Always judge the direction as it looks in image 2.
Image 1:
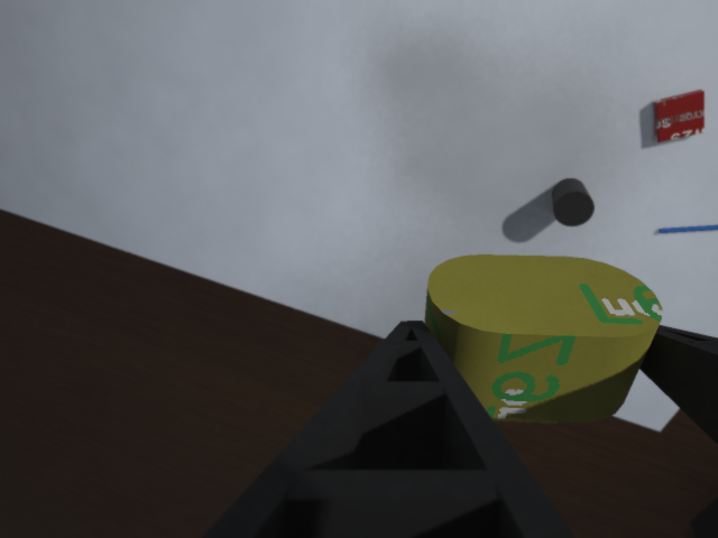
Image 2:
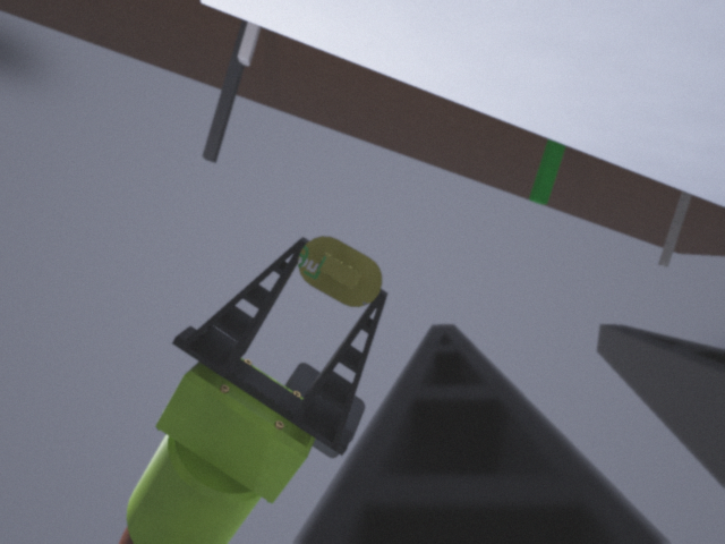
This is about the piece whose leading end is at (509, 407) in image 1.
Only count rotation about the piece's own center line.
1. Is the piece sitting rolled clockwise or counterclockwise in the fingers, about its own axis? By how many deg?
counterclockwise, 4 degrees

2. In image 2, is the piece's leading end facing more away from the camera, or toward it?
toward
